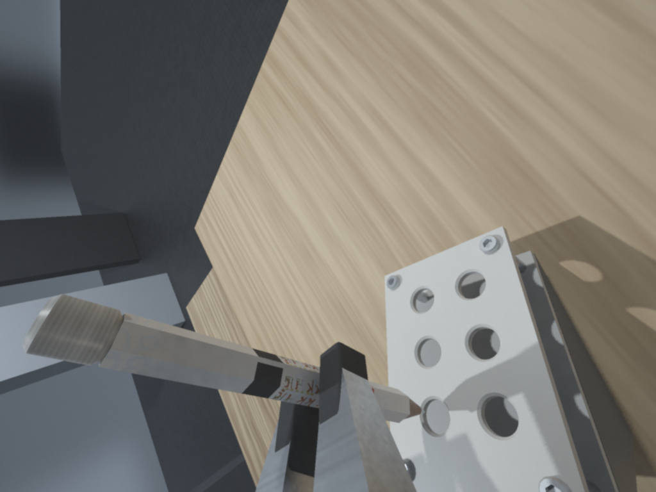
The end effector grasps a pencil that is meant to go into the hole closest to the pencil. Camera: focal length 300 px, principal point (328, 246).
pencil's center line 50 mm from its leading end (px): (302, 383)
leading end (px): (423, 411)
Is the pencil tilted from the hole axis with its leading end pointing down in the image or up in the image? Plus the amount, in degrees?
down, 1 degree
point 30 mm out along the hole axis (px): (369, 404)
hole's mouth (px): (434, 415)
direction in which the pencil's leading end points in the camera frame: [0.74, 0.42, 0.52]
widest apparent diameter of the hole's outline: 36 px
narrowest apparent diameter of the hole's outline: 27 px
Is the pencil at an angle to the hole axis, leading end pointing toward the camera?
no
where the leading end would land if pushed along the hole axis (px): (429, 412)
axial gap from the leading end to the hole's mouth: 3.0 mm
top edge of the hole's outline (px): (434, 398)
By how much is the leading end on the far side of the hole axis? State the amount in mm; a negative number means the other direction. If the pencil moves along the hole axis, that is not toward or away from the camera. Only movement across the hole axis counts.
2.0
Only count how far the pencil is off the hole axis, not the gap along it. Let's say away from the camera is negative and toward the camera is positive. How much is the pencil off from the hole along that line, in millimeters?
-2.0 mm
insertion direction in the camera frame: [0.77, 0.39, 0.50]
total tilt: 3 degrees
